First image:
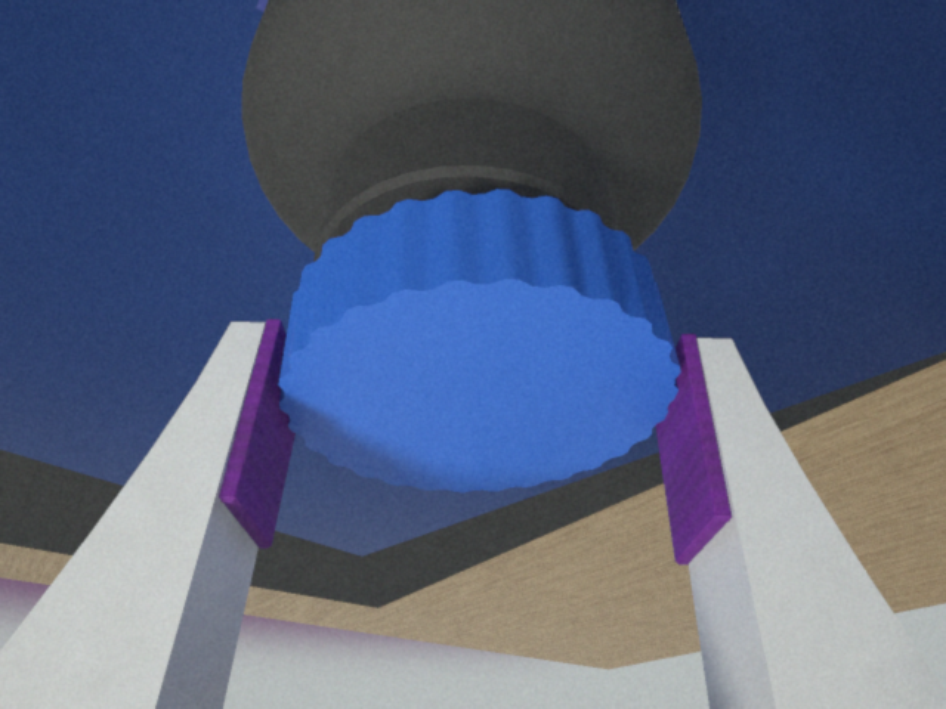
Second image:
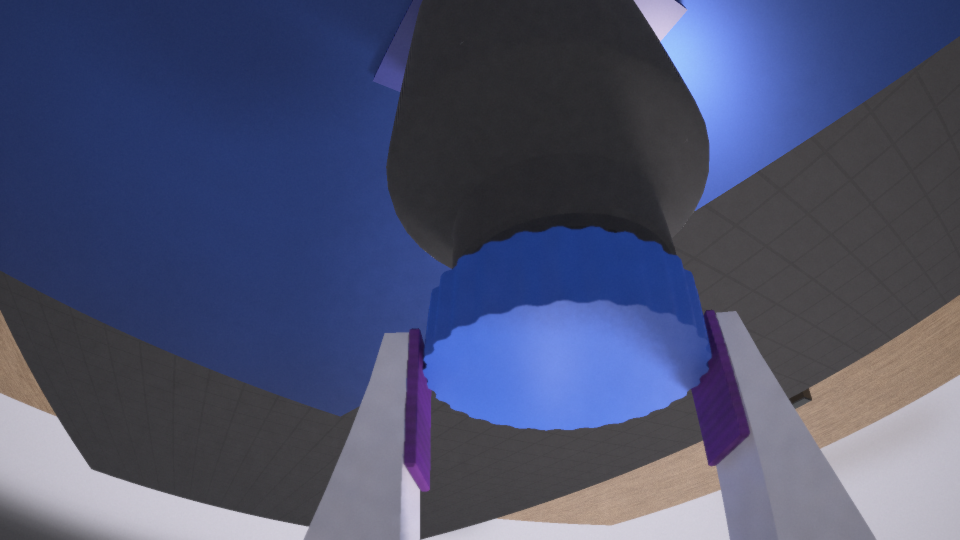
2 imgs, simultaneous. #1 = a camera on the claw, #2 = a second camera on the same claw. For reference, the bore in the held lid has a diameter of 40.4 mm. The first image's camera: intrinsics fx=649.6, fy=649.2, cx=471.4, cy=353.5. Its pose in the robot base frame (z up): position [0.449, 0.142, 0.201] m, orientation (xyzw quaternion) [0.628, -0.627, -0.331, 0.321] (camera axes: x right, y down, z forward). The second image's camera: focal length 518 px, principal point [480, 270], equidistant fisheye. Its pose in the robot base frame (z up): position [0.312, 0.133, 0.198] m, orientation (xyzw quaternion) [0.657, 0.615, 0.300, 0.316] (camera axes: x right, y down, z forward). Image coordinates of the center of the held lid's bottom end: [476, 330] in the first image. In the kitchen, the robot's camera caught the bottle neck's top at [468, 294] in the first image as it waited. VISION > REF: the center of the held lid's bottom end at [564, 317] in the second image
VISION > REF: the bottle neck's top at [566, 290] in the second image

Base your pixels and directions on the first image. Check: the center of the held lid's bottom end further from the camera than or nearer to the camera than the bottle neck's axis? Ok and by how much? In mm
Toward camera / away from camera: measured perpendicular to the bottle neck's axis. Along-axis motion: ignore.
0.3 mm further

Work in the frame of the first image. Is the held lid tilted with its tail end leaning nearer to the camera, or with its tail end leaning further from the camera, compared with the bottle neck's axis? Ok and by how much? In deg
1° nearer

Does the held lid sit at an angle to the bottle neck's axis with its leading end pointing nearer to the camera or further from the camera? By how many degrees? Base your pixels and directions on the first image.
1° further

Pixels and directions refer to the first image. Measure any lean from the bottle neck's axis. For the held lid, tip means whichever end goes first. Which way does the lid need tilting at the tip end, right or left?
Right

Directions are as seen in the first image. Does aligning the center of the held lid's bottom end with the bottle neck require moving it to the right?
No

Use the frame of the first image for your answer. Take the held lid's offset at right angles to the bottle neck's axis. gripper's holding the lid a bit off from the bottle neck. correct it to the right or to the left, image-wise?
to the left
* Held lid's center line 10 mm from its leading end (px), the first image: [479, 398]
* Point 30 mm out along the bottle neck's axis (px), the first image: [463, 517]
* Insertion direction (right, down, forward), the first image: [0.01, -0.82, 0.57]
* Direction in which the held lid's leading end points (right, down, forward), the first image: [-0.04, -0.81, 0.58]
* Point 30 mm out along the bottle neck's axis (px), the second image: [585, 458]
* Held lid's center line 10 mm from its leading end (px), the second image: [567, 371]
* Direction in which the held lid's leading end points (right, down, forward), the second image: [0.04, -0.79, 0.61]
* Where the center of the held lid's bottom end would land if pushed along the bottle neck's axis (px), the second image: [560, 289]
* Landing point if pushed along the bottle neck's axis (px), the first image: [476, 295]

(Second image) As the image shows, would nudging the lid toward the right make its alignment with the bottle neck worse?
No
